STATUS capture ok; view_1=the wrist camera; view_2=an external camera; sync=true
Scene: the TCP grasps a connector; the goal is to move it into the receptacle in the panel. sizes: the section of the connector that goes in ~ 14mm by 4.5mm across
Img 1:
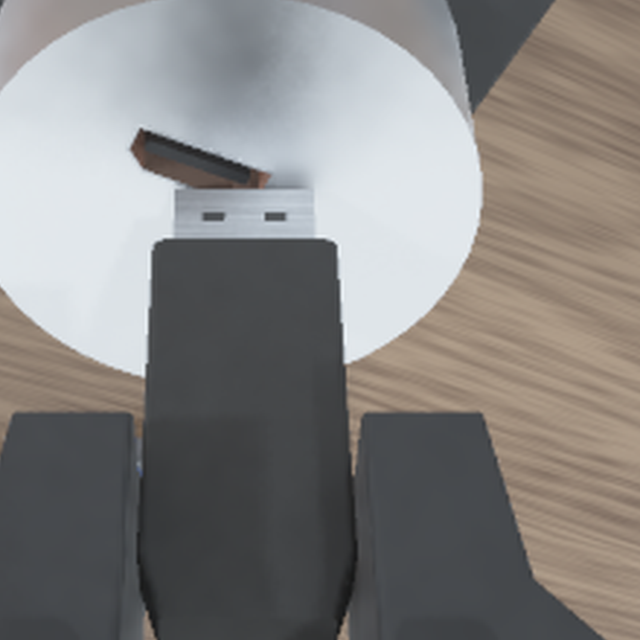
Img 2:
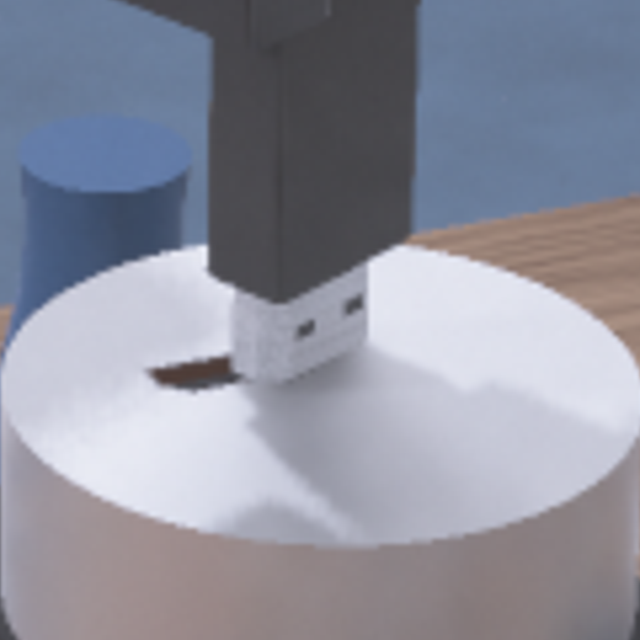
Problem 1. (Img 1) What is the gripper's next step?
Roll the connector 24.1° clockwise, as seen from its rear end. Shift the connector 4.8 mm left and 3.7 mm towards the camera. Then slide it straight in.
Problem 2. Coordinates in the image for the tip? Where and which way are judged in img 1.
(244, 204)
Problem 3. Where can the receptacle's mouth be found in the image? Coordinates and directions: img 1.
(197, 168)
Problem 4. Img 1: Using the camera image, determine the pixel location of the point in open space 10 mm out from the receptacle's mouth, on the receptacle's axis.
(195, 237)
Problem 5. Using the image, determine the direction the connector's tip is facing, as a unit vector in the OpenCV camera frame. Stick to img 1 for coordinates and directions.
[0.00, -0.81, 0.59]
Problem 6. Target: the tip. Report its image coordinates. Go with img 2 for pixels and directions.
(307, 353)
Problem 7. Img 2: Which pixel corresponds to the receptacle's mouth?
(236, 368)
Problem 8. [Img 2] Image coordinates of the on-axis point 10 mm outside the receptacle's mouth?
(237, 263)
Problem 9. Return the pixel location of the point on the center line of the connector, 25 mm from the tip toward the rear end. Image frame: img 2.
(314, 87)
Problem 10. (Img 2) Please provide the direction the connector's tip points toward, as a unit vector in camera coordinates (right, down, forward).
[0.05, 0.91, 0.41]
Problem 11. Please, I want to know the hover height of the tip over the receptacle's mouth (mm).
1.1 mm
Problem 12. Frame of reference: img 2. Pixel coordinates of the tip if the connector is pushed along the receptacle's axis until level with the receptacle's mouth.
(307, 364)
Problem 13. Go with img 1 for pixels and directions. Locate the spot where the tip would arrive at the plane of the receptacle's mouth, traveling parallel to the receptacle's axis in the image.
(244, 197)
